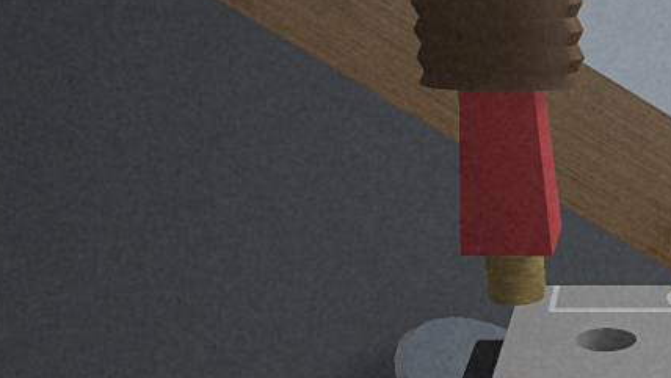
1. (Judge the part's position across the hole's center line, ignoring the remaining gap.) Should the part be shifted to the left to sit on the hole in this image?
No

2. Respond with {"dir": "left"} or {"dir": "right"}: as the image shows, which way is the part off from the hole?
{"dir": "left"}

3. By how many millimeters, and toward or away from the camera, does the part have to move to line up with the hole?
2.7 mm toward the camera.
